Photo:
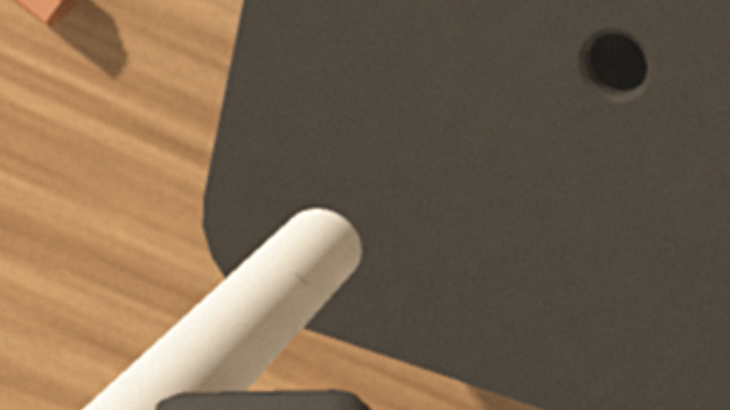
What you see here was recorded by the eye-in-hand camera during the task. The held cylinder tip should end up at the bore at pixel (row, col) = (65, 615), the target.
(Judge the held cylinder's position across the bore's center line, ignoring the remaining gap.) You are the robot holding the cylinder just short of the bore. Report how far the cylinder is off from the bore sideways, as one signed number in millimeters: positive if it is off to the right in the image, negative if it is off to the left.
-11.3 mm
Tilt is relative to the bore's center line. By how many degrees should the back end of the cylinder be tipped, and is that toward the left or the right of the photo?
4.0°, toward the left.
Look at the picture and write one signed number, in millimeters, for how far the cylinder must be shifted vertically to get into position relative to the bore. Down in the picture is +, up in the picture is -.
-4.5 mm
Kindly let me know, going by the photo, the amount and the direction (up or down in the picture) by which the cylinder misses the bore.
Down, 4.5 mm
